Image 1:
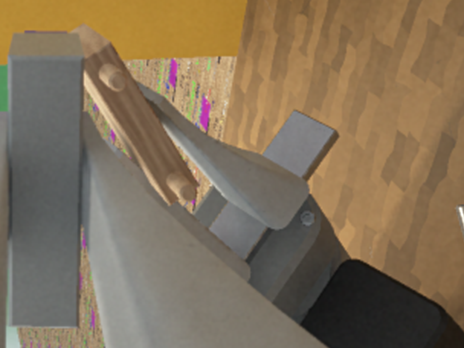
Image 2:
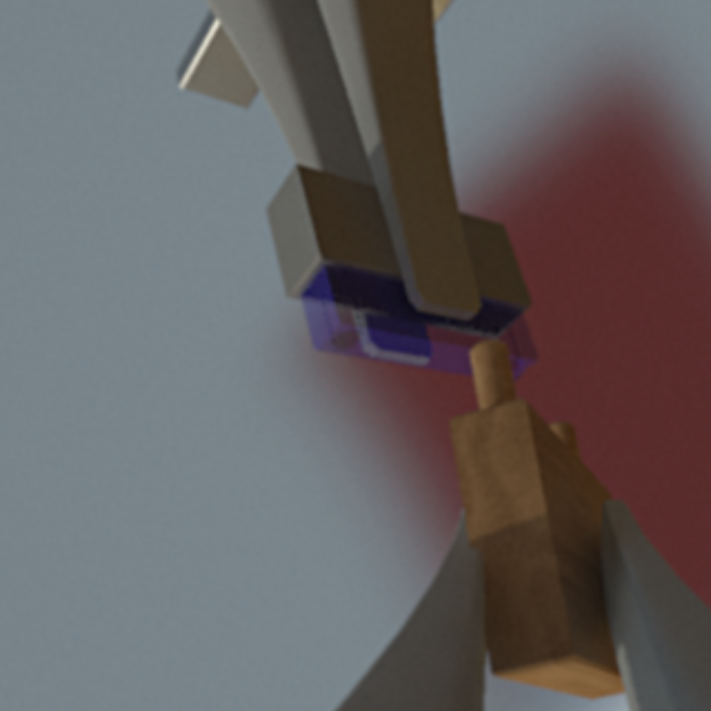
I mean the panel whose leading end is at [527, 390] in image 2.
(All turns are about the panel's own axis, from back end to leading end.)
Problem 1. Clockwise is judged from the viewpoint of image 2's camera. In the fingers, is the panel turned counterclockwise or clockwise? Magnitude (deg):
Counterclockwise, 18 deg

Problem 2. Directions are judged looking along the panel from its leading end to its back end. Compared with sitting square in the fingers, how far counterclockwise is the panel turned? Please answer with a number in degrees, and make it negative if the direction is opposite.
-18

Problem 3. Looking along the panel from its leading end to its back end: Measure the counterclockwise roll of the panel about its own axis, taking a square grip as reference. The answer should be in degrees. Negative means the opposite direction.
-18

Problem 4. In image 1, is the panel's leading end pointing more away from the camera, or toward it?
Toward

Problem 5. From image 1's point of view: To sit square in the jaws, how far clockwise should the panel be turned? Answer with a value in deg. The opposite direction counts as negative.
-18
